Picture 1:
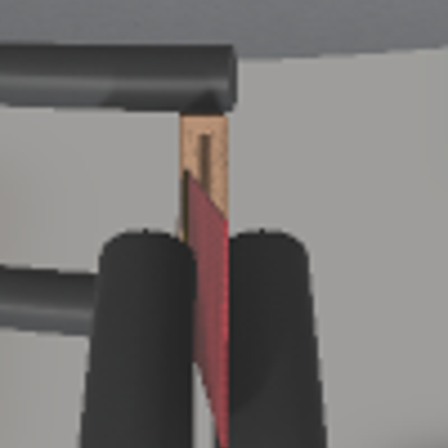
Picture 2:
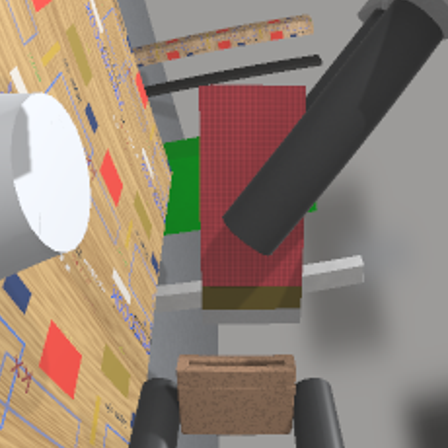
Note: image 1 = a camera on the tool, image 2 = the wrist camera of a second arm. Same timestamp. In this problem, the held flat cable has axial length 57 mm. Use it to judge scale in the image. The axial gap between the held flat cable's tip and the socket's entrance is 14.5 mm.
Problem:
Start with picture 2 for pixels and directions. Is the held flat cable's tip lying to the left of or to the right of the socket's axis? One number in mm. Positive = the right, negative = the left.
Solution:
3.8

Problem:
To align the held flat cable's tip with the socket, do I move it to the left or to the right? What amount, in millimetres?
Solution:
3.8 mm left

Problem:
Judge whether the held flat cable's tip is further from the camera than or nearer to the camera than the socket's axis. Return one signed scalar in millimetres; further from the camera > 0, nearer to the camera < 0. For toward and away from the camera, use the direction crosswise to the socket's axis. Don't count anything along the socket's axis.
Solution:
-3.6

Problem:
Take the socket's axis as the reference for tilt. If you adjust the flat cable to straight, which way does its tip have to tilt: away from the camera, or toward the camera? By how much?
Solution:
Away from the camera, 2.6 degrees

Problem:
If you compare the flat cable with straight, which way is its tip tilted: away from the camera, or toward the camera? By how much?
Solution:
Toward the camera, 2.6 degrees
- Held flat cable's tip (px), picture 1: (184, 243)
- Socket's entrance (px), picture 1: (204, 207)
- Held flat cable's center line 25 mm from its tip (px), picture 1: (198, 274)
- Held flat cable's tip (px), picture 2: (251, 323)
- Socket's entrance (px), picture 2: (236, 363)
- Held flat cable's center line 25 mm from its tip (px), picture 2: (252, 226)
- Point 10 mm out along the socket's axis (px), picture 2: (236, 331)
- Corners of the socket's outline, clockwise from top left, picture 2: (189, 360), (283, 360), (284, 364), (188, 364)
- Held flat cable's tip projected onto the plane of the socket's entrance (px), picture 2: (250, 370)
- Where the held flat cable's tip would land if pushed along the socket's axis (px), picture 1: (182, 229)
